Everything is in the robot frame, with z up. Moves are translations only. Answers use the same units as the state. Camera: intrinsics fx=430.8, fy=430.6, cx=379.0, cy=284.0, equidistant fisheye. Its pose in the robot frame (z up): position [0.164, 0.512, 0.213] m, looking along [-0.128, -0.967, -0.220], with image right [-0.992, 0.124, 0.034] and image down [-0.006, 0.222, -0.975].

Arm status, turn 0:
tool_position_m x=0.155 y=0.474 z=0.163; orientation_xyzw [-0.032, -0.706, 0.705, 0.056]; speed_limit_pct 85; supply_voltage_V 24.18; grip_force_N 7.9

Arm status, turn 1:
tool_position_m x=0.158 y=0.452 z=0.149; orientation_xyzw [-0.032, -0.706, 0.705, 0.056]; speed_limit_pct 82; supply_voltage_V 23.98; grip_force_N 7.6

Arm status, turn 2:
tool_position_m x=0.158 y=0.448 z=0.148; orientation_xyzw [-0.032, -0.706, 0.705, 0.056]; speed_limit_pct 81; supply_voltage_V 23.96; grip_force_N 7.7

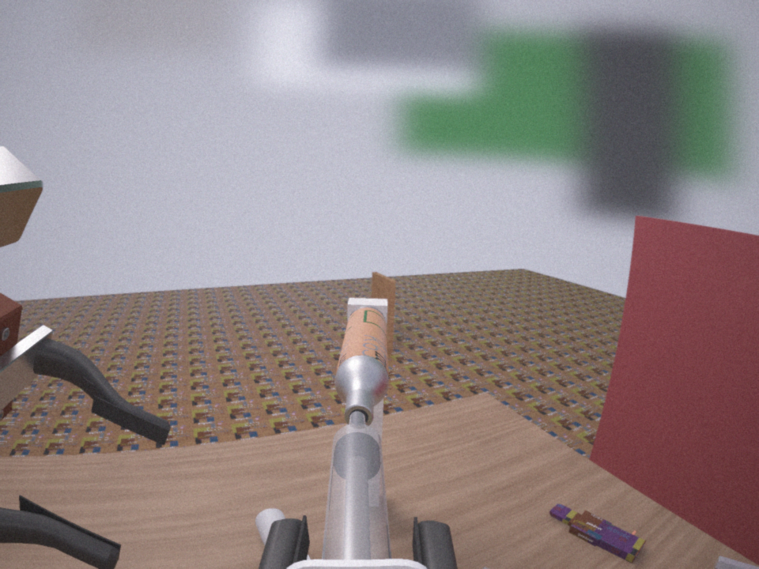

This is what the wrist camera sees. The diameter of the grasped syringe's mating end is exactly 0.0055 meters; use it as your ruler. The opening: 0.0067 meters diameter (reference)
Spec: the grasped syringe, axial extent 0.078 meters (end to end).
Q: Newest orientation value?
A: [-0.032, -0.706, 0.705, 0.056]
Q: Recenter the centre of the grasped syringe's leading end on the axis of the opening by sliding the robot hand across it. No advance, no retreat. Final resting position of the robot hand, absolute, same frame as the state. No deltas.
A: x=0.158 y=0.448 z=0.137
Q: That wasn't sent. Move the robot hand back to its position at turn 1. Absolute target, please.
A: x=0.158 y=0.452 z=0.149
